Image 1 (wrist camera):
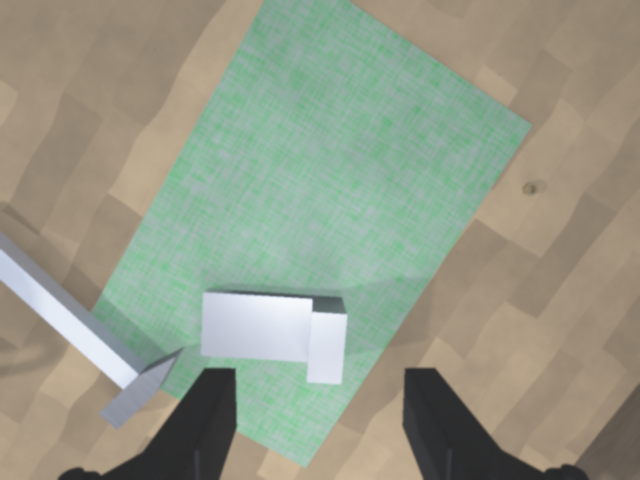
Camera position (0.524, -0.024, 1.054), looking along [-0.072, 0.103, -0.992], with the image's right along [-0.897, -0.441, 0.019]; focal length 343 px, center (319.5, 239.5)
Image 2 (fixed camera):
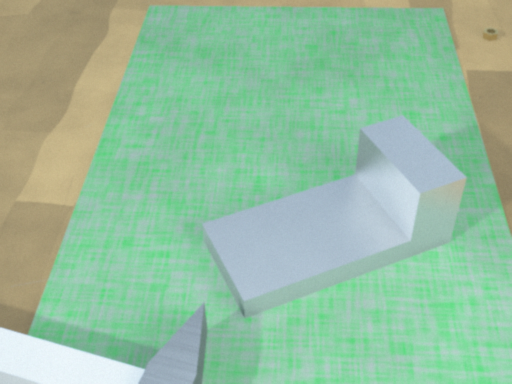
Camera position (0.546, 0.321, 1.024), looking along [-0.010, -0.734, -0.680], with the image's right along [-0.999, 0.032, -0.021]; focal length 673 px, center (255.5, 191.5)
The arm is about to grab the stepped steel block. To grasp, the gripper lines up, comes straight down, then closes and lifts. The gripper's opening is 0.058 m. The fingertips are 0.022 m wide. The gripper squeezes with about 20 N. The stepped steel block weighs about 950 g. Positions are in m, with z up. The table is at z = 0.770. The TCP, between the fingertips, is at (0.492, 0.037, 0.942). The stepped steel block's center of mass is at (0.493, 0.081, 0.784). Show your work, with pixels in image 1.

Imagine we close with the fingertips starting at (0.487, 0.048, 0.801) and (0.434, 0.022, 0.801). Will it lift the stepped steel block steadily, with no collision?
Open fingertips: (316, 304) and (392, 304)
Their height above the table: 0.031 m
Way in: a finger hits the stepped steel block at (315, 312).
Answer: No.
